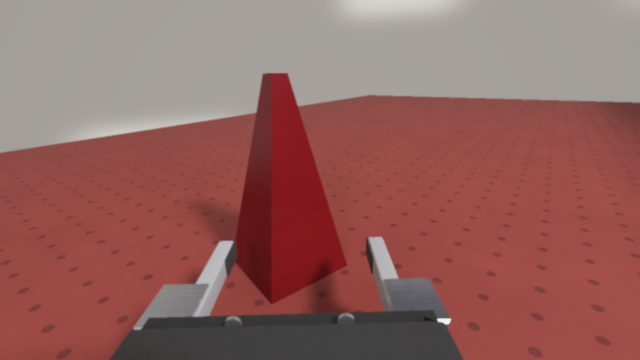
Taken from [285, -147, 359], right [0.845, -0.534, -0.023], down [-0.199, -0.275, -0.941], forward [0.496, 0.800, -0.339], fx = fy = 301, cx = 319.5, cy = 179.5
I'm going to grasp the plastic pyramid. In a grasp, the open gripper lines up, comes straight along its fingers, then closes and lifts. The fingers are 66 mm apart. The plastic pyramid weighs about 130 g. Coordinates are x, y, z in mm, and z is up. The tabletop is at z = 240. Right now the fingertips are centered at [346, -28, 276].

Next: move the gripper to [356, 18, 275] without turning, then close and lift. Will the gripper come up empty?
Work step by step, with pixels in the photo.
Open fingertips: [228, 212] and [330, 209]
Their height above the table: 35 mm
Way in: a finger hits the plastic pyramid at [331, 224].
Answer: Yes.

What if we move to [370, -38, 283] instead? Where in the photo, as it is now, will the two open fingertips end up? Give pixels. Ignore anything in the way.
[285, 229] and [413, 226]

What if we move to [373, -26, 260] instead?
[284, 255] and [398, 252]

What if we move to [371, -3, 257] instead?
[265, 243] and [369, 240]

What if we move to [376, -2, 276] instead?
[268, 214] and [373, 211]
